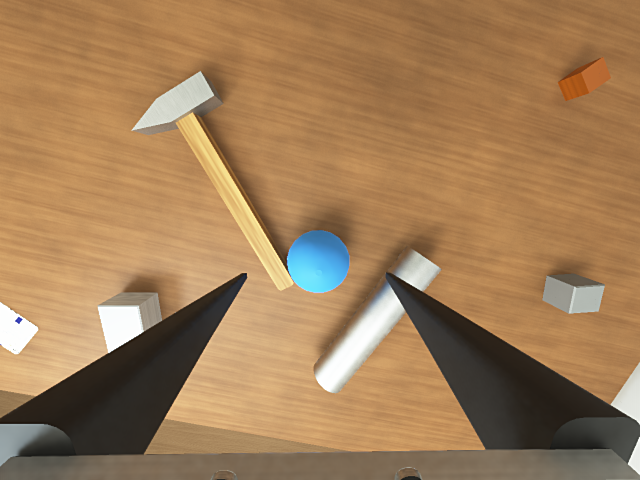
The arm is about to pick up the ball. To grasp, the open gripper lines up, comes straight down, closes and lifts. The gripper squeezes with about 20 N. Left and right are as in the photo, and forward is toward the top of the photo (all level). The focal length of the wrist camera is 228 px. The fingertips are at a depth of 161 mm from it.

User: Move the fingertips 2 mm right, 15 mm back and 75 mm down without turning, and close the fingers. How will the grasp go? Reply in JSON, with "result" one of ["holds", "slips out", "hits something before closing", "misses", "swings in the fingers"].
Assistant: {"result": "holds"}

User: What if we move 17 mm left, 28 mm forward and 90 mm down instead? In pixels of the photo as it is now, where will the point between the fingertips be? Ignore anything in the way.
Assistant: (300, 218)

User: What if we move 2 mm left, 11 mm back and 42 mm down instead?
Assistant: (314, 268)
